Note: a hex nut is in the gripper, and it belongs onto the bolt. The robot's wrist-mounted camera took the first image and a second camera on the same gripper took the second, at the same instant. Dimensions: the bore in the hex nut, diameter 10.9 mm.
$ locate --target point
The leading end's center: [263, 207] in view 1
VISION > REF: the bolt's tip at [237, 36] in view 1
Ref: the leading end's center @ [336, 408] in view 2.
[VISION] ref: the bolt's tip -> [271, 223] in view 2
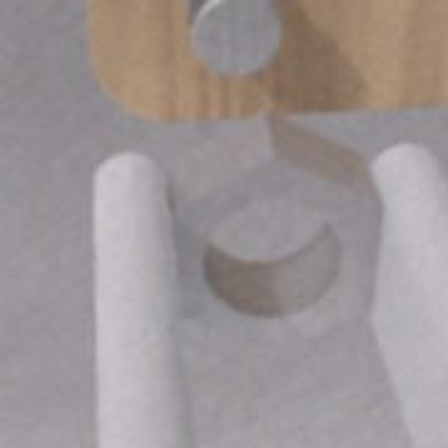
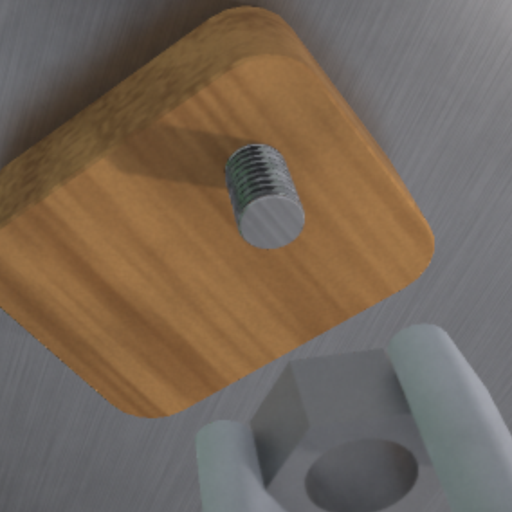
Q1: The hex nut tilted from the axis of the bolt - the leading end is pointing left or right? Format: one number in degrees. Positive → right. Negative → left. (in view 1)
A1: 1
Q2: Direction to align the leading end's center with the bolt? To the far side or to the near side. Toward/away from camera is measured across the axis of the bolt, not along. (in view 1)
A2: Near side
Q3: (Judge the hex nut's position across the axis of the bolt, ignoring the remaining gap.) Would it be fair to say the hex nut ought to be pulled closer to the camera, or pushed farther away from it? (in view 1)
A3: pulled
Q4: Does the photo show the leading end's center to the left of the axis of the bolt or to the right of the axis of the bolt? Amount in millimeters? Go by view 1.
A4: Left, 1.3 mm
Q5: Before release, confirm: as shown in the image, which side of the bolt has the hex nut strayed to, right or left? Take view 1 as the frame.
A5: Left
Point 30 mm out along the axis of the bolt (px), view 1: [269, 168]
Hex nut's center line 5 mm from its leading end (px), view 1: [268, 238]
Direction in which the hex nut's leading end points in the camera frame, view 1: [0.03, -0.56, 0.83]
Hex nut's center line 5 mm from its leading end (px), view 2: [350, 448]
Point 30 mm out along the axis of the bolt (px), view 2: [322, 384]
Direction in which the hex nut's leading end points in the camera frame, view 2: [-0.03, -0.47, 0.88]
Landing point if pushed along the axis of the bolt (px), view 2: [274, 215]
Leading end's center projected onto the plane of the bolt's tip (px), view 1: [227, 46]
